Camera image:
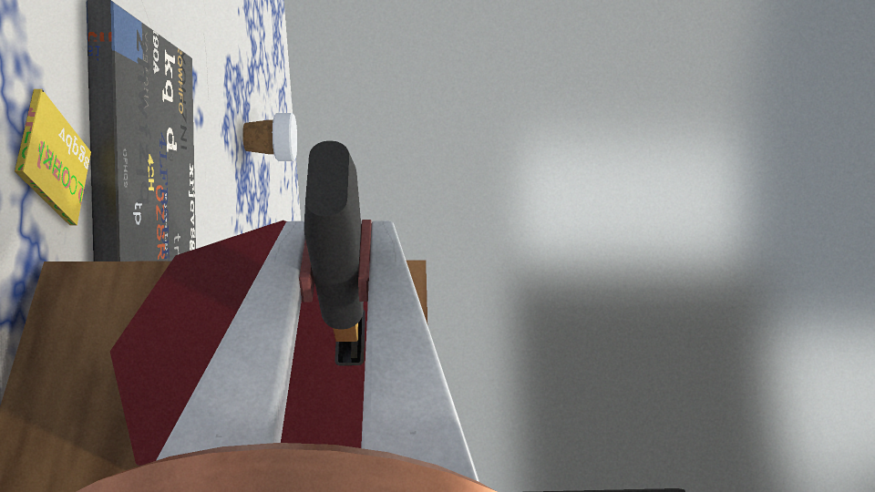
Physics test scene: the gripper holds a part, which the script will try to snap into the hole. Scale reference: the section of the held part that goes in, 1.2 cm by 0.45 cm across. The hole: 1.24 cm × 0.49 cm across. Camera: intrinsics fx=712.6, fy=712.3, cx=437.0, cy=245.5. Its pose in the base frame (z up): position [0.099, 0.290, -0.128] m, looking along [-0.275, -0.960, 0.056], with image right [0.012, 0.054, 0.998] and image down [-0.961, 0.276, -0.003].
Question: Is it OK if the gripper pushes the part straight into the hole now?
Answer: Yes. It's lined up and straight, so slide it straight in.

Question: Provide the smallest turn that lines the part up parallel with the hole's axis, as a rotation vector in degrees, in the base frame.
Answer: [0, 0, 0]

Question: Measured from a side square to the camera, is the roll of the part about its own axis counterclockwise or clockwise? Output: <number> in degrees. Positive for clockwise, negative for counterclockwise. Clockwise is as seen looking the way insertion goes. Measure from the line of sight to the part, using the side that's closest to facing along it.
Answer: 9

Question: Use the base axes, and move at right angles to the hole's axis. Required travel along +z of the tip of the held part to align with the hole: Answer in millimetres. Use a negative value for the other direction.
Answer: 0

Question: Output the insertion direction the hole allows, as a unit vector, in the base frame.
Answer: [-0.74, -0.67, 0.00]
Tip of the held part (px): (347, 315)
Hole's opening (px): (350, 336)
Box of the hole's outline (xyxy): [337, 311, 362, 362]
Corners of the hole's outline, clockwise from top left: (340, 311), (362, 311), (360, 362), (337, 362)
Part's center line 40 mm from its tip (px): (331, 204)
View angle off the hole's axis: 25°
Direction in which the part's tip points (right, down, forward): [-0.04, 0.53, 0.85]

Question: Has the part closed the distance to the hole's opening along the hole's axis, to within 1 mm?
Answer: No
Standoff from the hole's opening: 10 mm
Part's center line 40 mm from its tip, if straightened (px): (332, 203)
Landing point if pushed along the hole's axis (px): (350, 336)
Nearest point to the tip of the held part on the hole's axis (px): (347, 315)
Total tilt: 0°
